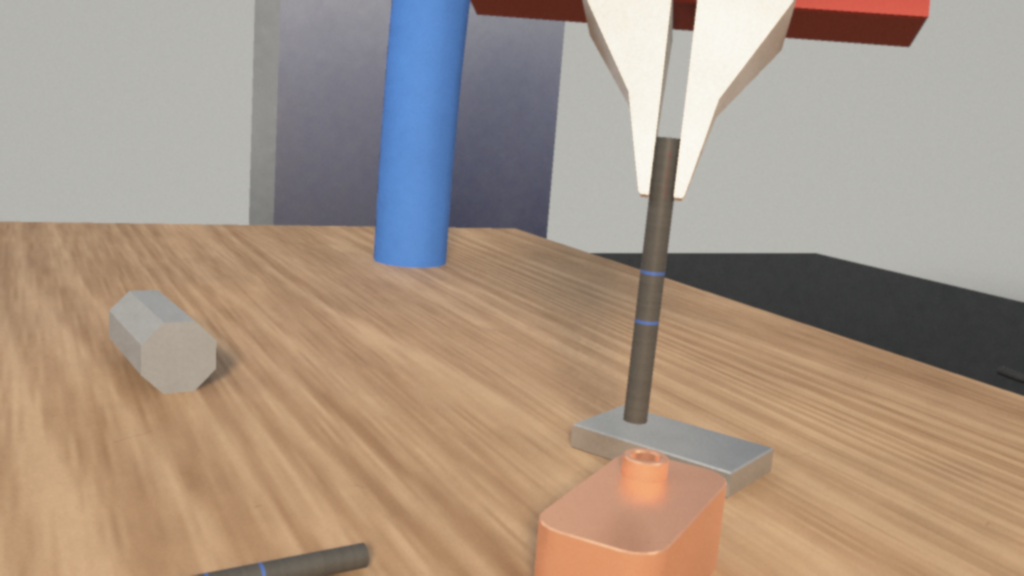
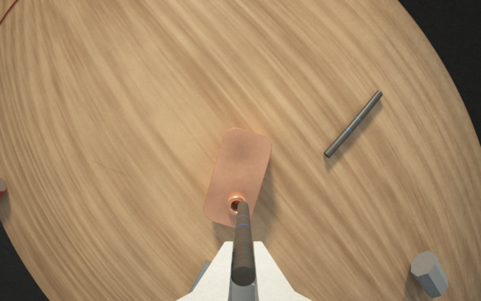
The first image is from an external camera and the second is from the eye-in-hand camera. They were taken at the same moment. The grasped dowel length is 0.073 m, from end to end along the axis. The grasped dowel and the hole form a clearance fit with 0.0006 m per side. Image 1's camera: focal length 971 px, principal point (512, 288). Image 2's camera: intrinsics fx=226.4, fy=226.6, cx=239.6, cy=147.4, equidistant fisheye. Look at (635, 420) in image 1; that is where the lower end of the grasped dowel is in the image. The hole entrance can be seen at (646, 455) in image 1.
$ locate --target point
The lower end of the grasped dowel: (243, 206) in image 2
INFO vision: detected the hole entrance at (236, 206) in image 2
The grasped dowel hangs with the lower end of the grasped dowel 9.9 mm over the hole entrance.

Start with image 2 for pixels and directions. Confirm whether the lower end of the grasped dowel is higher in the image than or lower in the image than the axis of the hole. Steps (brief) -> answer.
Leading end at (243, 206), hole at (236, 206)
Gap along the axis ≈ 9.9 mm
Pushed straight in, it lands at (242, 202)
Its miss has a component of 3.6 px up in the image
Scale that way ≈ 1.59 px/mm
Offset = 3.6 / 1.59 = 2.3 mm
Final answer: higher

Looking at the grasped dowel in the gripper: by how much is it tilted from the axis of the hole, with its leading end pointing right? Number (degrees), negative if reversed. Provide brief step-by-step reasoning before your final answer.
Leading end at (243, 206)
50 mm back along its center line: (243, 242)
If it were straight, that would be at (244, 242)
The difference has a component of 1.7 px left
At about 2.88 px/mm, that's 1.7 / 2.88 = 0.6 mm
Its rear end leans asin(0.6 / 50) = 1° that way, so its leading end points right
Final answer: 1

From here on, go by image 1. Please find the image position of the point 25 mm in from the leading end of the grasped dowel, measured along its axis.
(646, 327)

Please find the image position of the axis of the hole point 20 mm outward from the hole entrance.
(653, 382)

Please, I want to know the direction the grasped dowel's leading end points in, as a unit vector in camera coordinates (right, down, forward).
[-0.09, 0.98, 0.19]

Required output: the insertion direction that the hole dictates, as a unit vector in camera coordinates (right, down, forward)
[-0.08, 0.98, 0.19]

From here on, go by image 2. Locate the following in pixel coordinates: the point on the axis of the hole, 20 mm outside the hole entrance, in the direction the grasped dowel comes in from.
(236, 215)

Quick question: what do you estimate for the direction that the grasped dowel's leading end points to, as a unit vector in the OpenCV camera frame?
[0.01, 0.01, 1.00]

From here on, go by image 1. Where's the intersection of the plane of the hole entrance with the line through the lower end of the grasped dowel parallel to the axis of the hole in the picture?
(631, 456)
